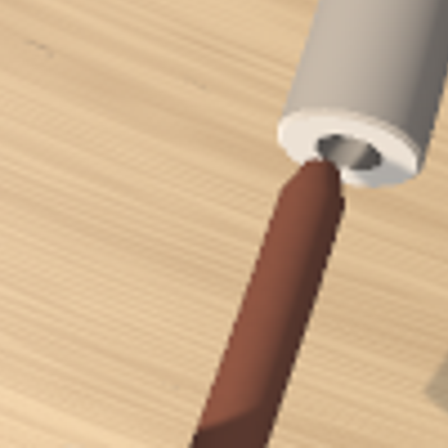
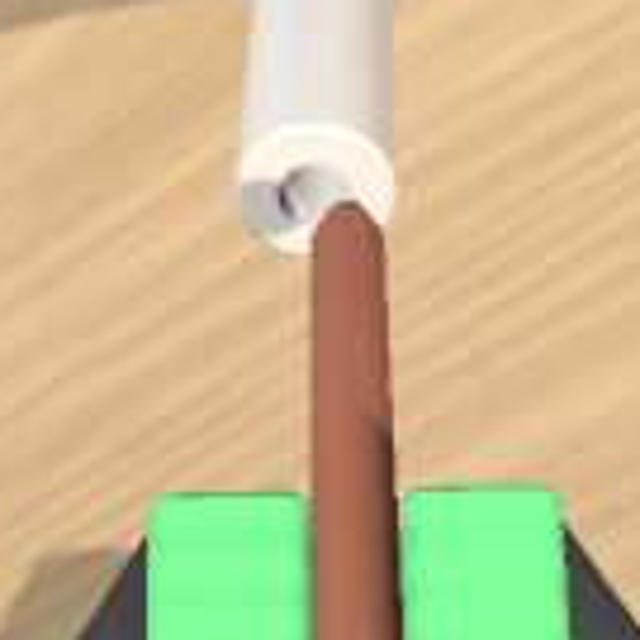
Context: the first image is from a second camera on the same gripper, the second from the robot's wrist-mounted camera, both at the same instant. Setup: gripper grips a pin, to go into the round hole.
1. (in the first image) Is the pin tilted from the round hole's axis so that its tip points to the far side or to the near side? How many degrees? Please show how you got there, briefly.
If it were straight, the pin would be seen about 63° from end-on
It's seen about 62° from end-on
Its back end leans 63 - 62 = 1° to the near side, so its tip points to the far side
Final answer: 1 degree to the far side

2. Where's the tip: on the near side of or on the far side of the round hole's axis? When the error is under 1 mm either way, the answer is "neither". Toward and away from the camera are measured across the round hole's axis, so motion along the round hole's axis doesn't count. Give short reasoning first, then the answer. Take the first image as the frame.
The first image: tip at (322, 167), round hole at (348, 152)
The second image: tip at (347, 215), round hole at (315, 195)
Let g be the gap along the axis, d the offset away from the first image's camera, and s the offset to the right in the first image
s ≈ -1.4 mm
In the first image it looks 1.5 mm out along the axis: 0.89 g + 0.46 d = 1.5
In the second image it looks 2.1 mm across the axis (right is positive): -0.81 d - 0.59 s = 2.1
Solving: g = 2.5 mm, d = -1.6 mm
Final answer: near side

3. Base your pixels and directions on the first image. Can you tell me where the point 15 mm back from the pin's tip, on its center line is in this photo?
(260, 355)

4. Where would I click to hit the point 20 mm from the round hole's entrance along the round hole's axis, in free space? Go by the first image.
(267, 405)

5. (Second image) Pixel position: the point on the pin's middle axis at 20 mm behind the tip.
(352, 429)

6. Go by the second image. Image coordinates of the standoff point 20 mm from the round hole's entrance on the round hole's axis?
(307, 397)

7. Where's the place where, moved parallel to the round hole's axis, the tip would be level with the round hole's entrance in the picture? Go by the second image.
(347, 193)

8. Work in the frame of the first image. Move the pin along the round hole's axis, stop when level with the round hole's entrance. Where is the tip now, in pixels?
(332, 137)
